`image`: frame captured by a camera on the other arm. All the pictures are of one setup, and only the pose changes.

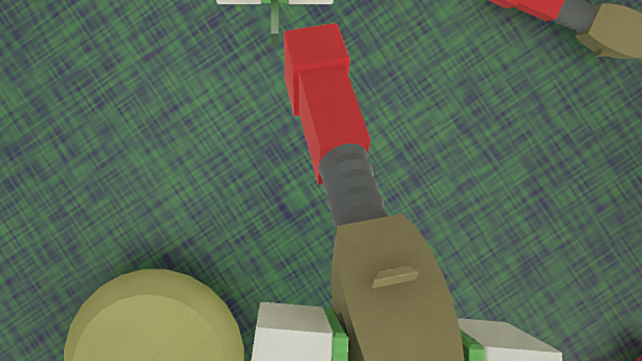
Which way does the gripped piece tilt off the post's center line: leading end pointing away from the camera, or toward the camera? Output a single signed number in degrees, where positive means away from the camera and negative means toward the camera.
19
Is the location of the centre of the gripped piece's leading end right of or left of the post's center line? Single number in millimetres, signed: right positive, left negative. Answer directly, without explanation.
6.5
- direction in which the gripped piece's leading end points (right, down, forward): [-0.18, -0.76, 0.62]

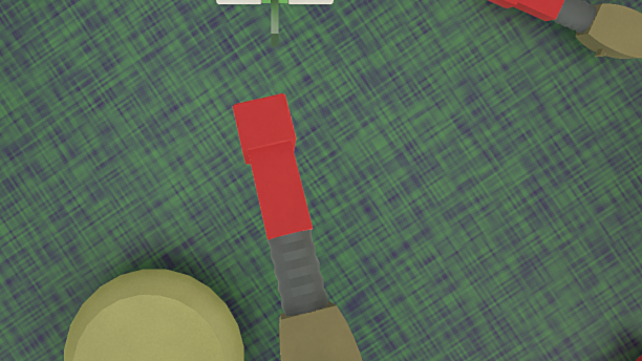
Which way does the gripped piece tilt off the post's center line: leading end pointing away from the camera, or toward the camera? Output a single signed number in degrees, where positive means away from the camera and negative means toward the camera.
-1
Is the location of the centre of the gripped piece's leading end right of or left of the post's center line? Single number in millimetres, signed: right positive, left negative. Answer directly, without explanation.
-2.8
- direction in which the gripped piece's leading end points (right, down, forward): [-0.23, -0.92, 0.31]

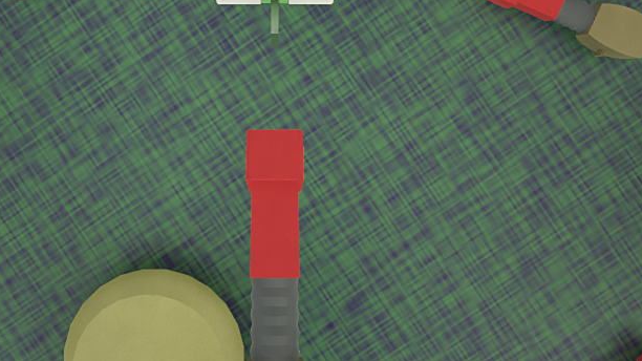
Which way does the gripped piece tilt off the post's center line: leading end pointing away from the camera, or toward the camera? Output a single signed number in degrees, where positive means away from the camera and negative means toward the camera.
0
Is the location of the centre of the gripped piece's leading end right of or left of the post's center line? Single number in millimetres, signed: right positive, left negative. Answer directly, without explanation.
0.0
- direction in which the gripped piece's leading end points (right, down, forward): [0.00, -0.94, 0.34]

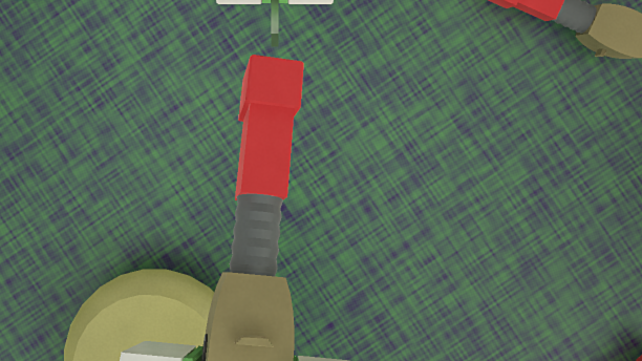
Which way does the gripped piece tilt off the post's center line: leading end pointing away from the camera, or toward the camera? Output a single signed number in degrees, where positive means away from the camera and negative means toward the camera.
0
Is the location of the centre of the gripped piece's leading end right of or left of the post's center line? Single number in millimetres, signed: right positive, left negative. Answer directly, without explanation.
-0.6
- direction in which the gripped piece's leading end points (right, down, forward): [0.09, -0.94, 0.34]

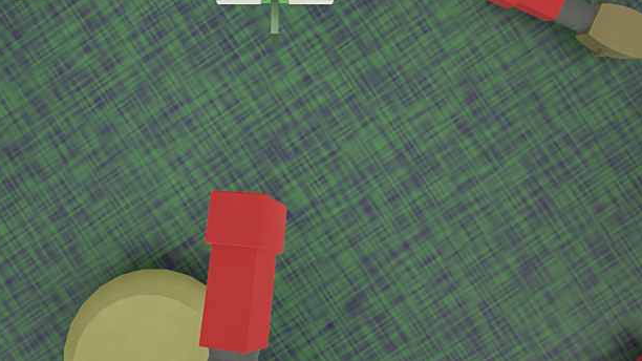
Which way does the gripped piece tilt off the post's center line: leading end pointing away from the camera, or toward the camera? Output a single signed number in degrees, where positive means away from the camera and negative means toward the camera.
0
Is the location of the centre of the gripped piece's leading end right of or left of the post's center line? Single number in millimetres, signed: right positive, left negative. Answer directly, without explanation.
-4.1
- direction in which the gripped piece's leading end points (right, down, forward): [0.10, -0.94, 0.34]

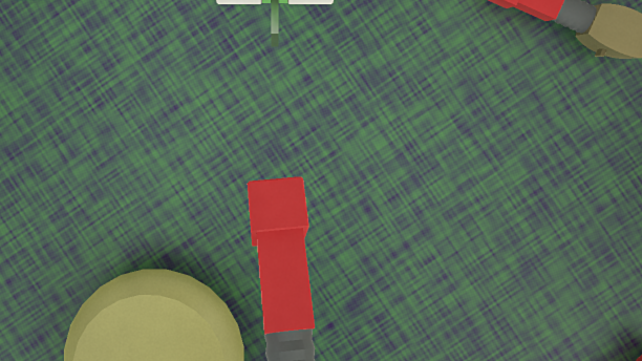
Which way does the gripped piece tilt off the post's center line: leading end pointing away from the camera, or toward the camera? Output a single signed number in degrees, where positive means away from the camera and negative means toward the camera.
6
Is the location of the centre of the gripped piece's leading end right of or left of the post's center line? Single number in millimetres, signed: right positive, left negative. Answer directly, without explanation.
-0.1
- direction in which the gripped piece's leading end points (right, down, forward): [-0.10, -0.89, 0.44]

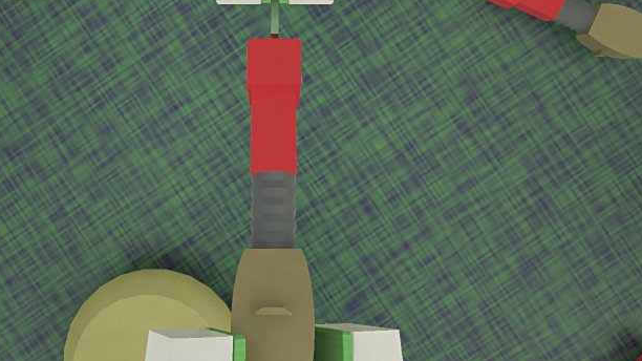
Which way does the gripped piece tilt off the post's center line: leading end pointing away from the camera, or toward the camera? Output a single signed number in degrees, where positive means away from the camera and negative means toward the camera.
0
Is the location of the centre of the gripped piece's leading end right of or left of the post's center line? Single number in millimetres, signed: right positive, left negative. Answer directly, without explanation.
-0.1
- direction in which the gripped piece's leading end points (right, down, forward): [0.00, -0.94, 0.34]

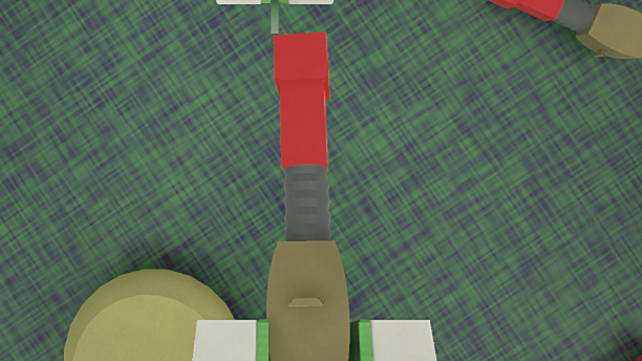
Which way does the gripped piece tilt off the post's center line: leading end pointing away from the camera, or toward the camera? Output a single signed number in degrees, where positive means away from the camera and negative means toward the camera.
0
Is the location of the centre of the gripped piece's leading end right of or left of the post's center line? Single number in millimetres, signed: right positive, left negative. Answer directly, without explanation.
5.2
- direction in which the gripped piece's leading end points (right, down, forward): [-0.01, -0.94, 0.34]
